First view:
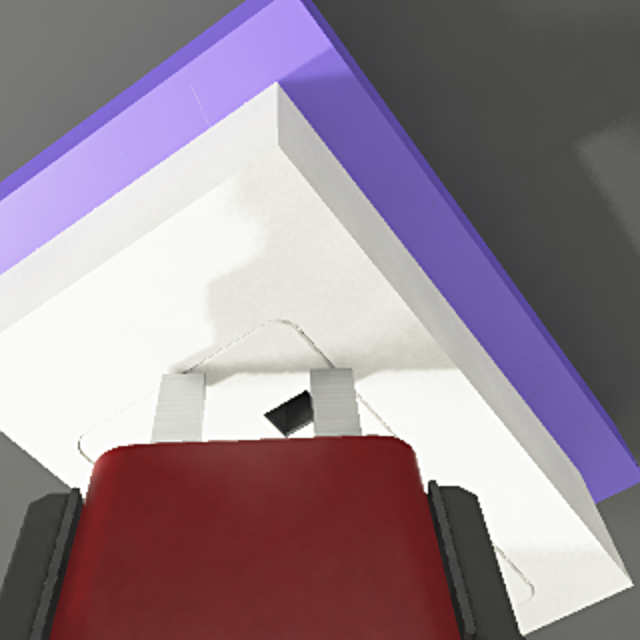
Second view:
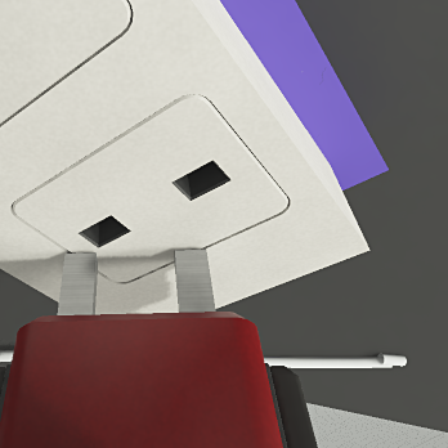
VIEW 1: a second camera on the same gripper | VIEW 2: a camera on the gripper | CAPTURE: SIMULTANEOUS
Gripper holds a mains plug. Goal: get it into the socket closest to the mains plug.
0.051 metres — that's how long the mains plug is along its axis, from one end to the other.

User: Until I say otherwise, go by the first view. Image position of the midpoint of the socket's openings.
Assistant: (240, 446)
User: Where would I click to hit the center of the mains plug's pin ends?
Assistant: (257, 378)
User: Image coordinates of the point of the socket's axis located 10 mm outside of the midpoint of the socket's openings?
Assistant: (237, 499)
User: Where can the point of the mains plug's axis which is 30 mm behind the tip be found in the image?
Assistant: (256, 566)
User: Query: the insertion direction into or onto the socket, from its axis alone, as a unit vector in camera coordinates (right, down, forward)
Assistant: [-0.04, -0.42, 0.91]
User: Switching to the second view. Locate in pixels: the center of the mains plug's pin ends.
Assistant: (135, 255)
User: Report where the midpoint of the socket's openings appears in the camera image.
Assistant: (150, 208)
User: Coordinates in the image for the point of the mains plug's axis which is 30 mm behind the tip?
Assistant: (137, 409)
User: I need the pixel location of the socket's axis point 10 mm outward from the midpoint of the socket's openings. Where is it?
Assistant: (152, 252)
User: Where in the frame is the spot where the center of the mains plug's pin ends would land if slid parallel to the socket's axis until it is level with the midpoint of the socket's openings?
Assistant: (135, 254)
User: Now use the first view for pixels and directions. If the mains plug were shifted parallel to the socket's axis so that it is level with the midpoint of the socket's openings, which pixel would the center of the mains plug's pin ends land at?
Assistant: (257, 377)
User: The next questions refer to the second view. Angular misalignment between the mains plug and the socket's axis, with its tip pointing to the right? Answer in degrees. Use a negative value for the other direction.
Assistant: 1
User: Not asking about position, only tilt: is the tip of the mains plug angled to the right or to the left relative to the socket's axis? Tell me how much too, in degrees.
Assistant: Right, 1°
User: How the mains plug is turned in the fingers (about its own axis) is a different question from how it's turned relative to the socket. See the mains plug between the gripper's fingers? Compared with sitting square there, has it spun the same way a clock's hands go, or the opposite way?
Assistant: It has spun the opposite way to a clock's hands, by 2°.
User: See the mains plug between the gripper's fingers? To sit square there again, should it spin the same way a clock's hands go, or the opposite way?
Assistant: It should spin the same way as a clock's hands, by 2°.
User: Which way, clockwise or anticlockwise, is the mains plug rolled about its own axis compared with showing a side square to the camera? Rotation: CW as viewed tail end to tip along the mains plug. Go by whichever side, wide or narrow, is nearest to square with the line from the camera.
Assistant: Anticlockwise
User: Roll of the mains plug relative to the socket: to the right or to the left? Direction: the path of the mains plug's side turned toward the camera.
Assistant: Right
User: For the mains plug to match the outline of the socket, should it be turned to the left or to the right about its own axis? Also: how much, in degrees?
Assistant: Left, 36°
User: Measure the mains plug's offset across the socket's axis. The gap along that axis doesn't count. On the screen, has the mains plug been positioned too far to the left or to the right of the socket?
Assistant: It has been positioned too far to the left.
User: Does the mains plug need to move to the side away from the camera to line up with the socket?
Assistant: No
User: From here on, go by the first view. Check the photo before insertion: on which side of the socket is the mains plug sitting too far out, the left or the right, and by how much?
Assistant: The right, 2.3 mm
